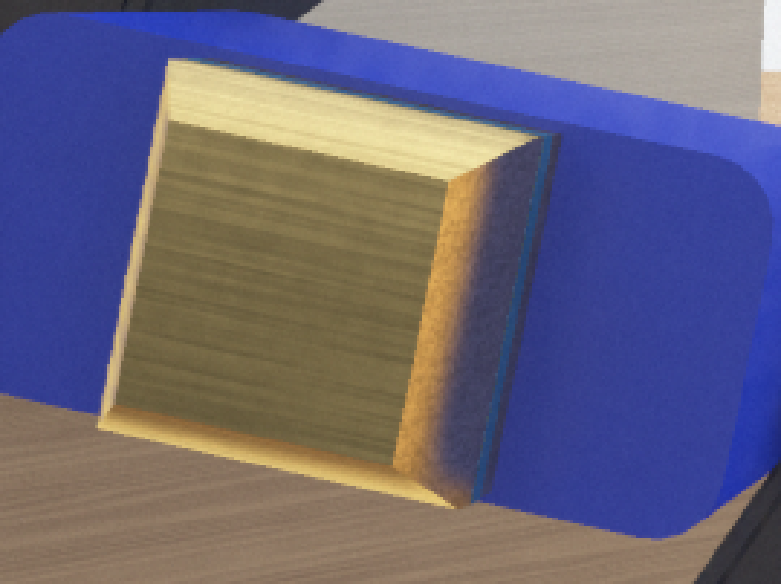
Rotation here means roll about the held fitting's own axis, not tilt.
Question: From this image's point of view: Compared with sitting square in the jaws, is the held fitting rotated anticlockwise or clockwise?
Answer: anticlockwise

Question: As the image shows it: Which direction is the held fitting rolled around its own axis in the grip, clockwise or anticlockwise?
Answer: anticlockwise

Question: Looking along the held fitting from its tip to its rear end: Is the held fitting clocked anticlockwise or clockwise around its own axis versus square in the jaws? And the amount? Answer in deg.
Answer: anticlockwise, 25°

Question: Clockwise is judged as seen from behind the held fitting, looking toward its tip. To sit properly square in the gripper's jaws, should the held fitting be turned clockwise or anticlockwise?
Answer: anticlockwise
